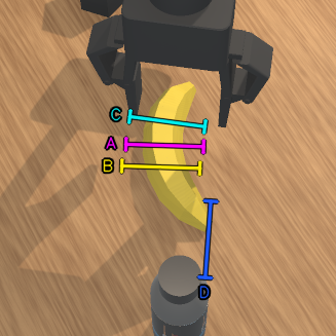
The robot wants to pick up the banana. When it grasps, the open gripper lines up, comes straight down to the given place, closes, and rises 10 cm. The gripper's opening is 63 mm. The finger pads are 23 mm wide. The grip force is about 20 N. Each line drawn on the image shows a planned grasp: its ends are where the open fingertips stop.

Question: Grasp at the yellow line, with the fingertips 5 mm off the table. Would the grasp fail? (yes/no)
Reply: no
